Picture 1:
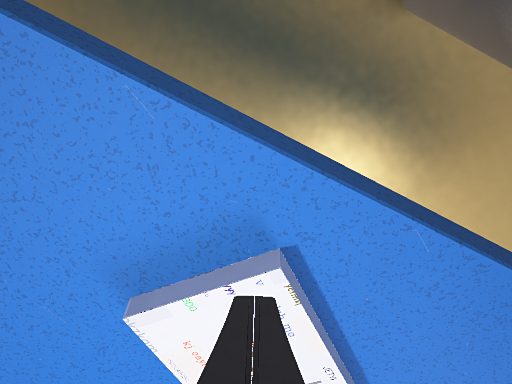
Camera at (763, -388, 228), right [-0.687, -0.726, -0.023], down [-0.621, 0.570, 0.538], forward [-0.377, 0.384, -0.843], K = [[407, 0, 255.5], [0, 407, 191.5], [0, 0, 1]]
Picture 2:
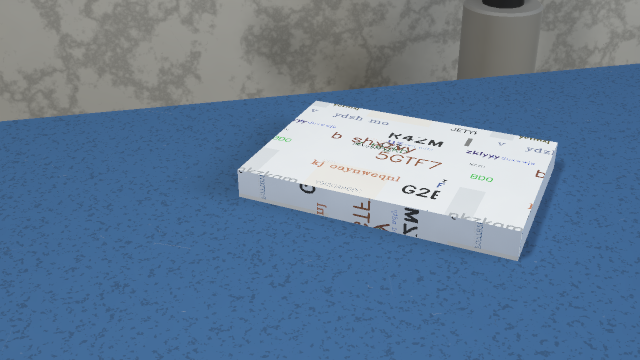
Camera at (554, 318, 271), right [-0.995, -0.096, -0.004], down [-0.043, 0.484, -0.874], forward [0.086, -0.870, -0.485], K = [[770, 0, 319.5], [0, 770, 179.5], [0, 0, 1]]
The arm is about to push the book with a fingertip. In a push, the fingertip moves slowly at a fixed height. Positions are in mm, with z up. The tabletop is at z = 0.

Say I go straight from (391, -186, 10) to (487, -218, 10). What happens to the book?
It slides, and turns counterclockwise by about 20° (seen from above).
